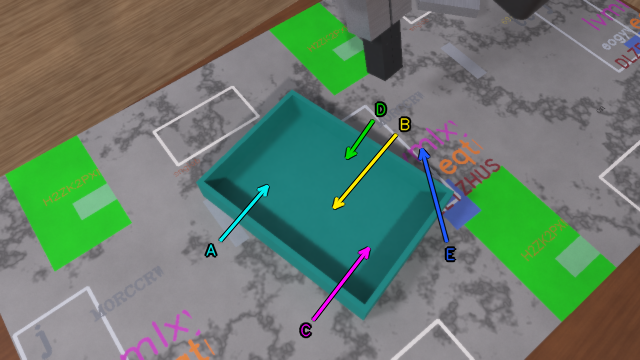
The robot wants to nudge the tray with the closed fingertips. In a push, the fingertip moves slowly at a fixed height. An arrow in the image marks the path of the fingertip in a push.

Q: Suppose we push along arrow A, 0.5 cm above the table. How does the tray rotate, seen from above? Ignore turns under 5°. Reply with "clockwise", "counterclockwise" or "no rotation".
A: clockwise
